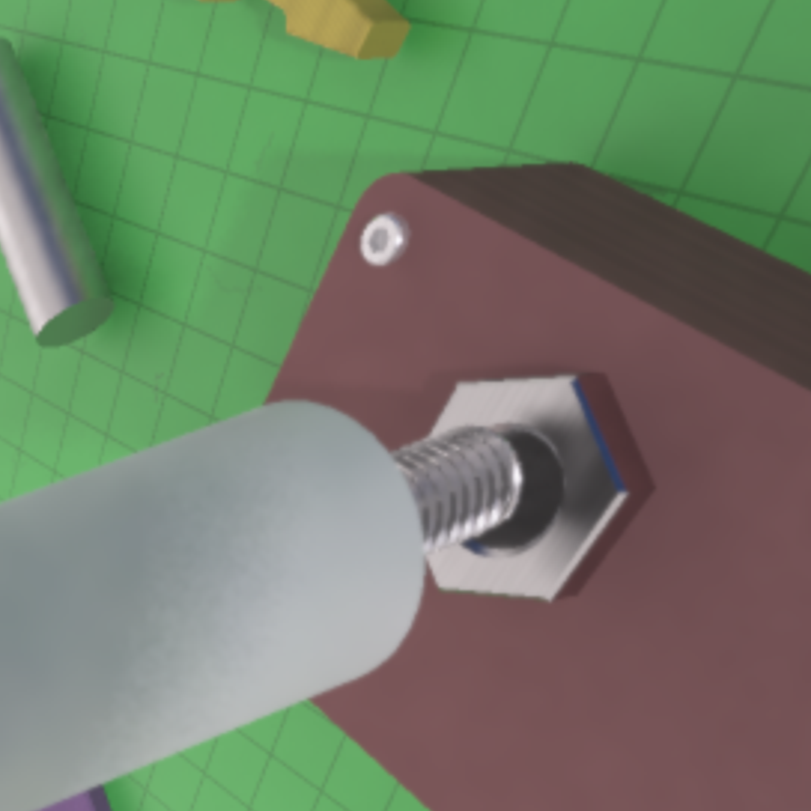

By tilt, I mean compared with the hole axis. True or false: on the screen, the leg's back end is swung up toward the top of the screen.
False

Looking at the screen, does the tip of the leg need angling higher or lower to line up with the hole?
Lower

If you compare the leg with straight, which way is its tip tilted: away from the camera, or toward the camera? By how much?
Toward the camera, 2 degrees

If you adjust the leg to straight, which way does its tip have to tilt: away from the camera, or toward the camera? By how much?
Away from the camera, 2 degrees

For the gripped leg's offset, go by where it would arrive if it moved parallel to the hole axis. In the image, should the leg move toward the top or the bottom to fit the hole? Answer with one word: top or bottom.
bottom

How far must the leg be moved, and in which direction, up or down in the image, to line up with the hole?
2 mm down

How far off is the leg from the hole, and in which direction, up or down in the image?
2 mm up
